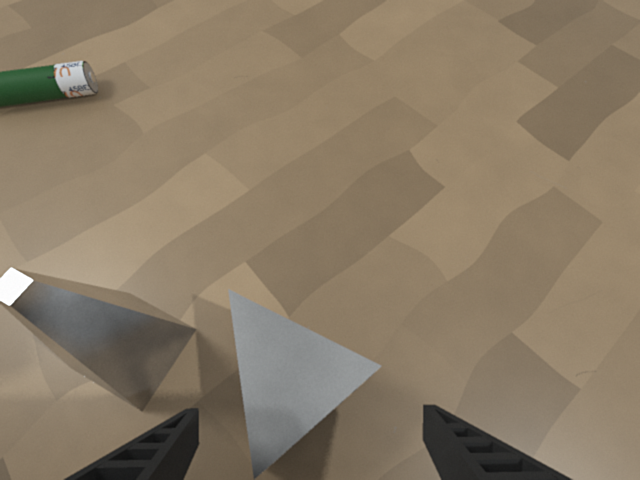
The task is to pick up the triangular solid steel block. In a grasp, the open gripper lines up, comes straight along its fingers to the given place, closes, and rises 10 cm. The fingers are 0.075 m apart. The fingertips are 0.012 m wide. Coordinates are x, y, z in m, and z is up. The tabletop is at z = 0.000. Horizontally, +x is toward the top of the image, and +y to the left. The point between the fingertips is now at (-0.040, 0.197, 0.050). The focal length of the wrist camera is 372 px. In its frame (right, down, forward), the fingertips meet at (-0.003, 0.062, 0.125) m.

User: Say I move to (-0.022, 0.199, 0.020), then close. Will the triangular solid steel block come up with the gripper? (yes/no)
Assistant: yes
